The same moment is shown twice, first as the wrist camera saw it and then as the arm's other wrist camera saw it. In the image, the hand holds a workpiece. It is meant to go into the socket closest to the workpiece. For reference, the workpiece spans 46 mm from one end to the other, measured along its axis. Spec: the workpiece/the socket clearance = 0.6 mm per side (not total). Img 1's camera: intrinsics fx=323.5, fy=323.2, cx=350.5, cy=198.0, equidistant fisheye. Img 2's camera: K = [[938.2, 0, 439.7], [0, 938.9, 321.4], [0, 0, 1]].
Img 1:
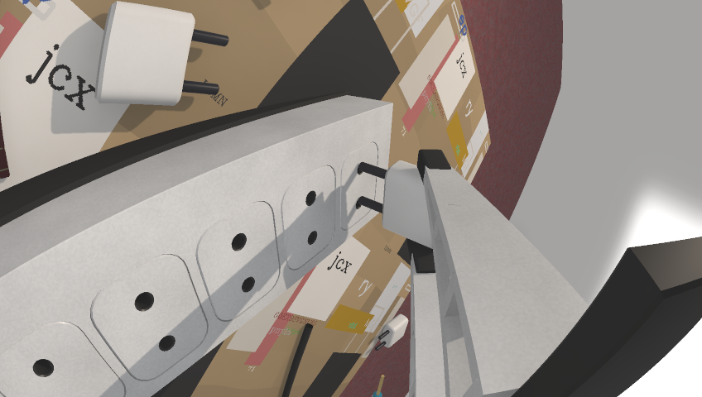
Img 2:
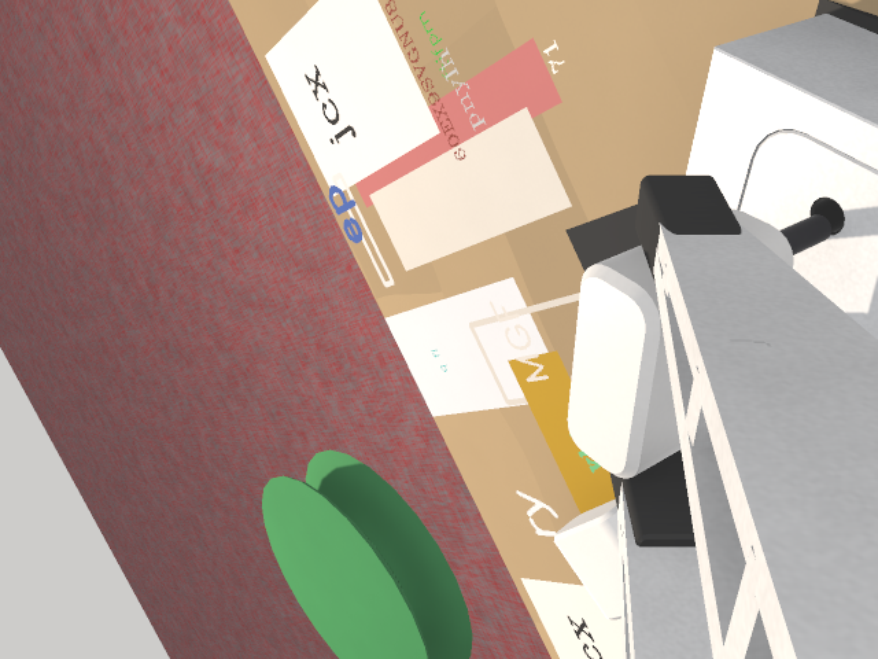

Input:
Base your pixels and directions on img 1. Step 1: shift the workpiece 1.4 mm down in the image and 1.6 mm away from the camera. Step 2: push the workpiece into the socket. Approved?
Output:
Not yet. Swing the workpiece's back end 2.2° up in the image, pivoting on its tip. Twist it 5.2° clockwise, as seen from its back end. Then make that move, and slide it straight in.
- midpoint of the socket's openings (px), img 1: [360, 186]
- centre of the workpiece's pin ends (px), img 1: [360, 183]
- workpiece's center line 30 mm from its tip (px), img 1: [416, 204]
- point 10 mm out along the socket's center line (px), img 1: [377, 192]
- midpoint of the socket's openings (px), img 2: [810, 265]
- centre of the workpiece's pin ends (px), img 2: [808, 277]
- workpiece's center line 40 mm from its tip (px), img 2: [635, 363]
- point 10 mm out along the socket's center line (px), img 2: [769, 284]
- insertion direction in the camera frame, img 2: [0.83, -0.34, 0.45]
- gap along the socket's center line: 0.5 mm
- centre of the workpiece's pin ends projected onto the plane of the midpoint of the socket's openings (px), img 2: [809, 276]
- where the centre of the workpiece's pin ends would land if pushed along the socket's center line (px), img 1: [359, 183]

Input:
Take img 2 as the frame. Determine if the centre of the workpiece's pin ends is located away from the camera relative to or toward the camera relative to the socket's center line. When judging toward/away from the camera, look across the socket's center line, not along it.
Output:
away

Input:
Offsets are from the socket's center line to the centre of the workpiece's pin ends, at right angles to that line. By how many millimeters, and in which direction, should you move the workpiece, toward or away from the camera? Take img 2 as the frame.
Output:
1.3 mm toward the camera
